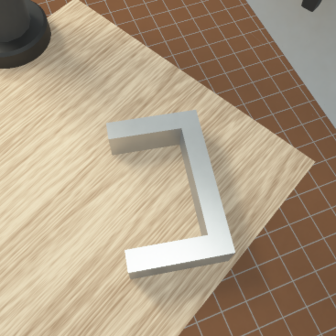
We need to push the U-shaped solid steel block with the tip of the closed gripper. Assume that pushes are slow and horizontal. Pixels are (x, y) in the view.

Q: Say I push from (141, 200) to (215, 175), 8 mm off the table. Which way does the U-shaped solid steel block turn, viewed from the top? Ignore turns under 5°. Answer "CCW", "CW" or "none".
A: none
